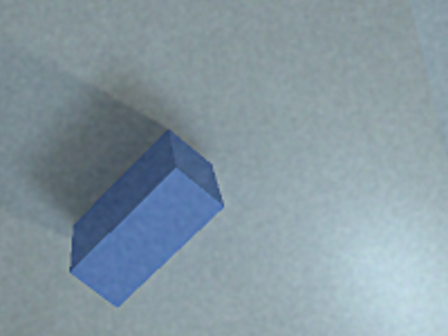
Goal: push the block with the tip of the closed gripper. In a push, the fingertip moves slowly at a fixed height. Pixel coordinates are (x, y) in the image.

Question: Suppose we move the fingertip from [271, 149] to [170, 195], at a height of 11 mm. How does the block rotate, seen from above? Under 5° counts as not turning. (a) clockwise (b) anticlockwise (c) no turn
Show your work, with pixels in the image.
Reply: In the image, it goes mostly left.
The center of mass is at [143, 216]. Projected to the push's height, it's at [142, 208].
The push's line passes through the center of mass.
Pushing left, through the center of mass, slides it with almost no turn.
Answer: c
